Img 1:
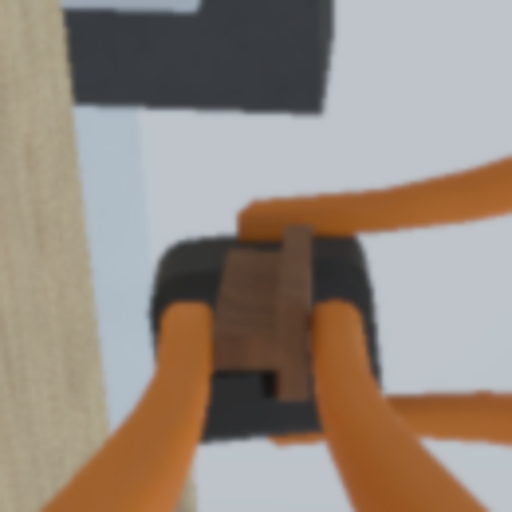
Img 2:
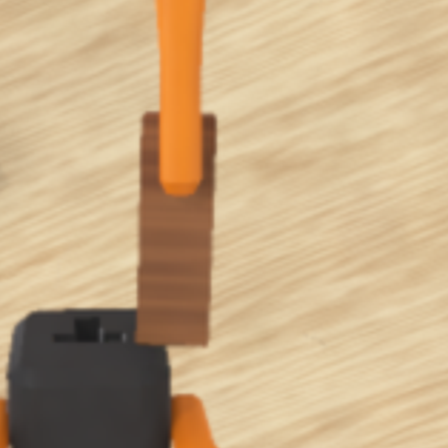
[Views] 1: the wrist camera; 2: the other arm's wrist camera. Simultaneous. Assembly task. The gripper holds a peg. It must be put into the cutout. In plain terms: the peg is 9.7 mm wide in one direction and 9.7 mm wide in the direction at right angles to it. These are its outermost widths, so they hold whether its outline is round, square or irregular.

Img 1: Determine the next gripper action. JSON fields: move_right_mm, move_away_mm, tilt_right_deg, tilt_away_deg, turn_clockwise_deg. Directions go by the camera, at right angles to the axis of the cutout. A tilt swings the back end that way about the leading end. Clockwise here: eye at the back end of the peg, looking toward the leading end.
{"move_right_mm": -3.1, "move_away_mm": 12.1, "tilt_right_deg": 3, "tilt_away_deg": 2, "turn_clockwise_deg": -6}
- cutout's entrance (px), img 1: (244, 360)
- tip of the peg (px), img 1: (270, 264)
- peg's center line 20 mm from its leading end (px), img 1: (263, 318)
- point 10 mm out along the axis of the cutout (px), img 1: (244, 393)
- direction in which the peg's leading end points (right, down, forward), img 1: [0.03, -0.20, 0.98]
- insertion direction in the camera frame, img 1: [-0.01, -0.22, 0.97]
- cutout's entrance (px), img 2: (87, 329)
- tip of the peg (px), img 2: (173, 335)
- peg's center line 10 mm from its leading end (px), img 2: (175, 265)
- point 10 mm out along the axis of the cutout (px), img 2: (86, 261)
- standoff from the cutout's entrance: 0.4 mm
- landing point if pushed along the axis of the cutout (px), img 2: (173, 338)
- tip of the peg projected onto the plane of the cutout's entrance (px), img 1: (270, 263)
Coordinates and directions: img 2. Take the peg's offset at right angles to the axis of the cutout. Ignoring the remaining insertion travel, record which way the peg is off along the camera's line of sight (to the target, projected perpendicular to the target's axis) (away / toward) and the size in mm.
Toward, 3.8 mm
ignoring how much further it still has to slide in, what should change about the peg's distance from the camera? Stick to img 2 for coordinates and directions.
make it farther
